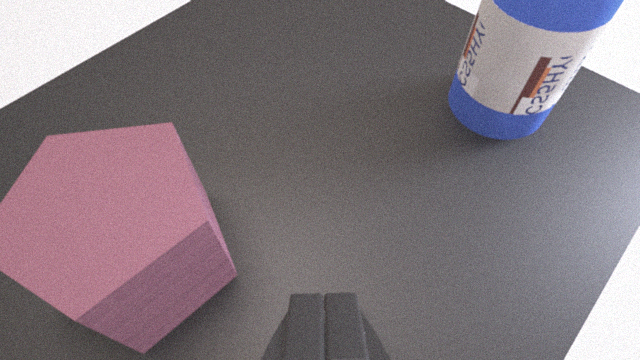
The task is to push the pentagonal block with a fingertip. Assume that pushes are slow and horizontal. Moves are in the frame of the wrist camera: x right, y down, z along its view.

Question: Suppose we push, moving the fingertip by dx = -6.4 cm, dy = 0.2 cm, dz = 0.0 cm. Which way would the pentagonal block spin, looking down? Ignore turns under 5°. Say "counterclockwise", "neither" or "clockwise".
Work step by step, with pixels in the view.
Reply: The push goes from (323, 305) to (106, 312).
In the view, it goes mostly left.
The center of mass is at (128, 234). Projected to the push's height, it's at (141, 248).
The push's line passes below the center of mass.
Pushing left, below the center of mass, turns it clockwise.
Answer: clockwise
